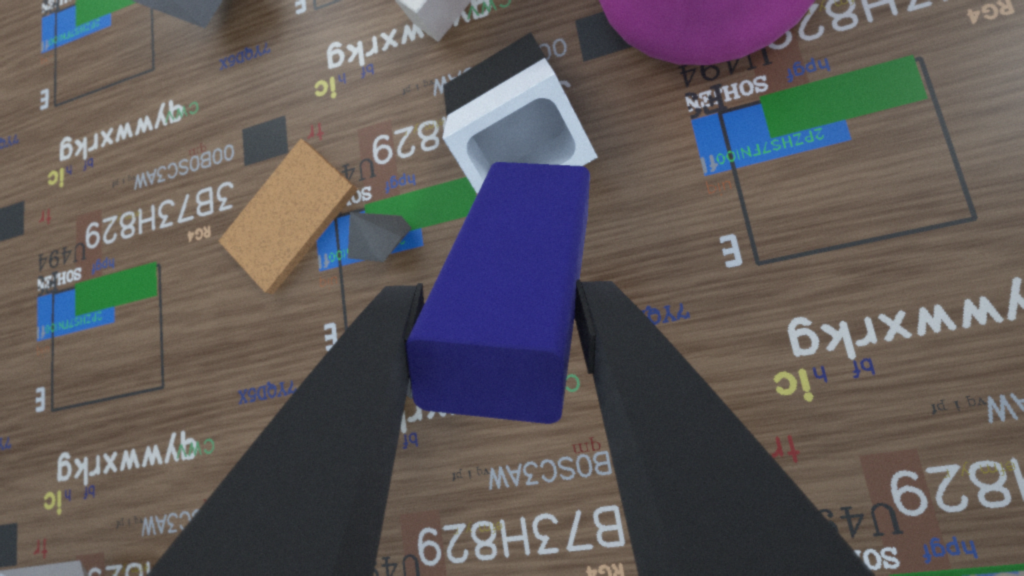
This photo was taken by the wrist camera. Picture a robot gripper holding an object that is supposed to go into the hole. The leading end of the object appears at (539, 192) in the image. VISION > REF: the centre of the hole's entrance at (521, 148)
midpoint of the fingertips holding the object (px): (499, 299)
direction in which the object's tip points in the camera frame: [0.16, -0.54, 0.83]
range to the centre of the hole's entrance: 22.5 cm
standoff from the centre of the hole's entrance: 40.0 mm
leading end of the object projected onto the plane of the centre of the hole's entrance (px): (530, 156)
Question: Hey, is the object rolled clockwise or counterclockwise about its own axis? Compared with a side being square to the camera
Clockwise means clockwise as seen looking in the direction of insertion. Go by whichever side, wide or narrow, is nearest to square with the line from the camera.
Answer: counterclockwise
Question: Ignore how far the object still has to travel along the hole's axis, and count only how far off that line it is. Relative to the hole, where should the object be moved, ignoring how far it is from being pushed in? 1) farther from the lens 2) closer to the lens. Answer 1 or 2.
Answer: 2
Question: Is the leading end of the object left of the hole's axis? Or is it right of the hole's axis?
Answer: right
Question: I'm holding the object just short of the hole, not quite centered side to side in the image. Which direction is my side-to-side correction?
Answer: Leftward.
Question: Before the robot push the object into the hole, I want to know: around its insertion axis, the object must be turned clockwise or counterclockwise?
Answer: Counterclockwise
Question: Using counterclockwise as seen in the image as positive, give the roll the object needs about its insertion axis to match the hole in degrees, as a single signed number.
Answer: 28.8
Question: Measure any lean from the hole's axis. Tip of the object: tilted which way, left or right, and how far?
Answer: 12.7° to the right
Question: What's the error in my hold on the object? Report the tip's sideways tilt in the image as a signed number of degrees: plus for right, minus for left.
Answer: 12.7°
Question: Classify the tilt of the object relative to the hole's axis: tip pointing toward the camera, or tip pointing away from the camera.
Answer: toward
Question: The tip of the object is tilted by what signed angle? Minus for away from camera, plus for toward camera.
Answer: +3.7°
